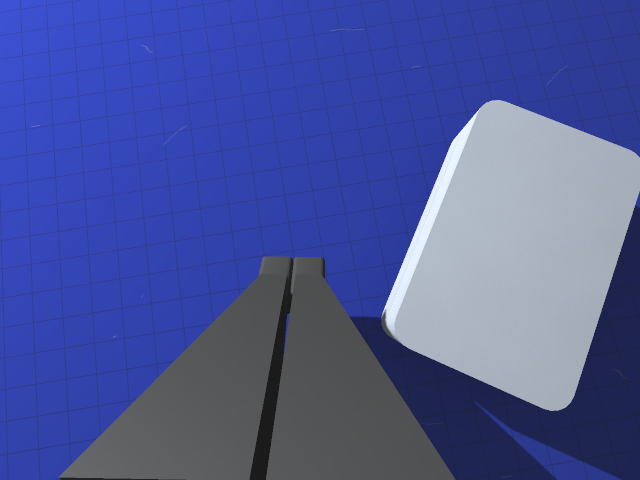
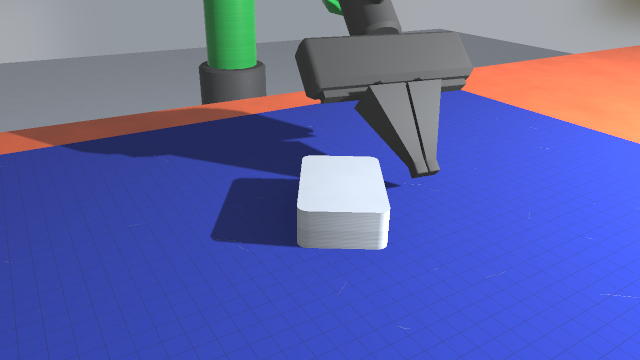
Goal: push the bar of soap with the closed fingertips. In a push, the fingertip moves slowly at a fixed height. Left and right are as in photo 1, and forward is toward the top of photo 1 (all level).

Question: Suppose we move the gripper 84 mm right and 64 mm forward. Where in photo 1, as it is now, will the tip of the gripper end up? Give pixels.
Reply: [530, 88]

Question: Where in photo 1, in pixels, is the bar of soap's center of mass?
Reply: [503, 250]

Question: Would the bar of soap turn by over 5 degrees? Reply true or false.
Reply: true
